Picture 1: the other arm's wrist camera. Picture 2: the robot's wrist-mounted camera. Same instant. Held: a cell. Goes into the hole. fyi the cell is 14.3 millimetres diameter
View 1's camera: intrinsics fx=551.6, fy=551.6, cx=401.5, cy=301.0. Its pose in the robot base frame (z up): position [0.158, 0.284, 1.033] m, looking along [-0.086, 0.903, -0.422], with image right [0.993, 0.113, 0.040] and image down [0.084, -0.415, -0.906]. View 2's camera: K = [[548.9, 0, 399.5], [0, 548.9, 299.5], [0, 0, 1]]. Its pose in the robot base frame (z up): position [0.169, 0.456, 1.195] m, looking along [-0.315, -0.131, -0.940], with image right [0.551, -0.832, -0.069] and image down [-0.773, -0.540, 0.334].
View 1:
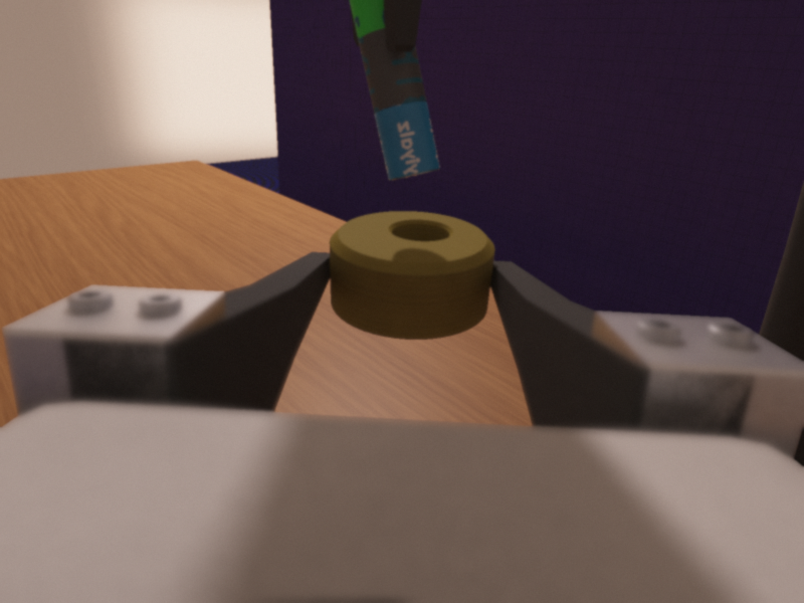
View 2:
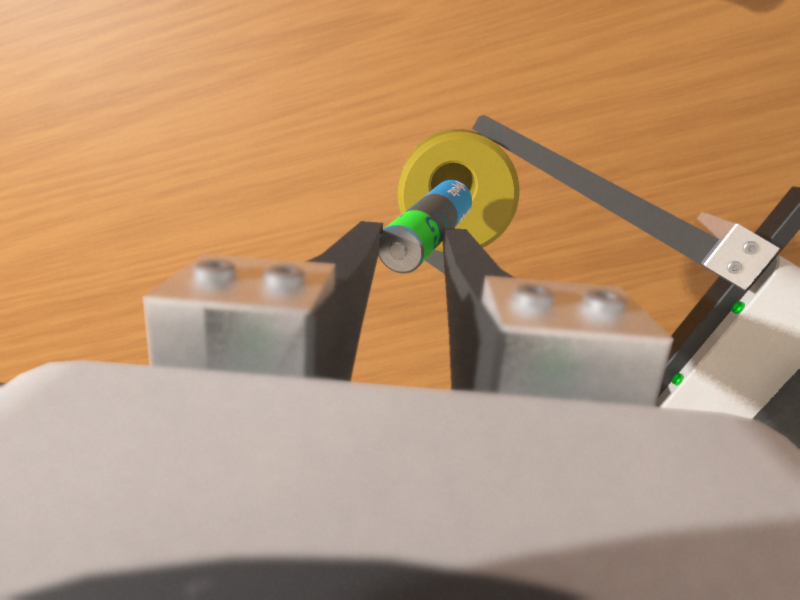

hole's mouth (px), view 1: [420, 229]
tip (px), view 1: [414, 175]
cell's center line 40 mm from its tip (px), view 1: [382, 20]
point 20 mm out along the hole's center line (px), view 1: [425, 159]
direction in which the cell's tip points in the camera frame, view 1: [0.21, 0.96, 0.20]
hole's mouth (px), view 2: [453, 185]
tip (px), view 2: [452, 199]
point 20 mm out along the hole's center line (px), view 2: [456, 194]
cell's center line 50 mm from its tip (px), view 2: [399, 250]
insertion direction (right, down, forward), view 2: [0.04, -0.35, 0.94]
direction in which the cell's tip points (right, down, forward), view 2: [0.37, -0.43, 0.82]
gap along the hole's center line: 16 mm
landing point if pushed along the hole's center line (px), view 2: [450, 192]
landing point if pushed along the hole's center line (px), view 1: [411, 230]

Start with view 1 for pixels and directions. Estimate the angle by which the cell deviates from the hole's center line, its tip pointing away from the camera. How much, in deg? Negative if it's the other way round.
-14

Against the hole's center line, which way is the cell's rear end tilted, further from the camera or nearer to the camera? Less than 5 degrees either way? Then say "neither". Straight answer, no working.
further

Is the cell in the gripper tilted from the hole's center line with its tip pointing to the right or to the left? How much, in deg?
right, 15 degrees

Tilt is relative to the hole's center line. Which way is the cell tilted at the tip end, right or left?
Right

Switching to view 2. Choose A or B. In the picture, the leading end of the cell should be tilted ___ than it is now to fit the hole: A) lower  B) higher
A
